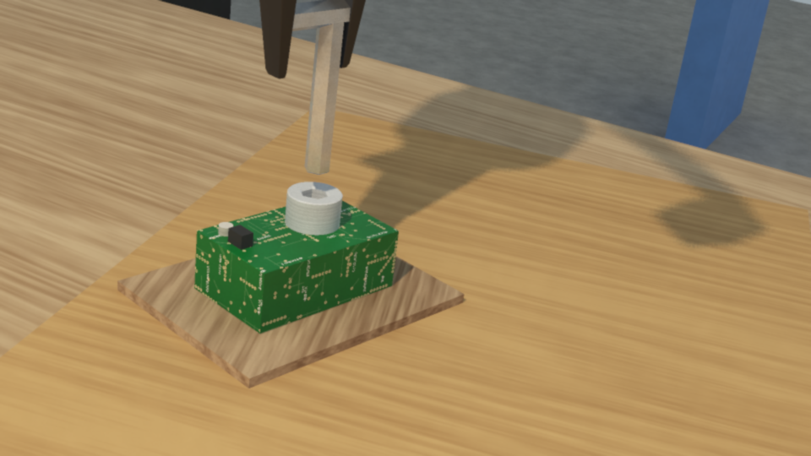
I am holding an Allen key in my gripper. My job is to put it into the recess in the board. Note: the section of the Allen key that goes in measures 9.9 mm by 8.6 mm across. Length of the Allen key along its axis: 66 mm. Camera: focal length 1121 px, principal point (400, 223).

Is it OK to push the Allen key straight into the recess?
Yes. It's lined up and straight, so push it straight in.
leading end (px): (316, 170)
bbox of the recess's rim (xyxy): [302, 187, 327, 197]
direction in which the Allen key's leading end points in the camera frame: [-0.12, 0.90, 0.42]
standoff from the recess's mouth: 9 mm
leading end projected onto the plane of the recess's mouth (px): (314, 192)
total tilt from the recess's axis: 0°
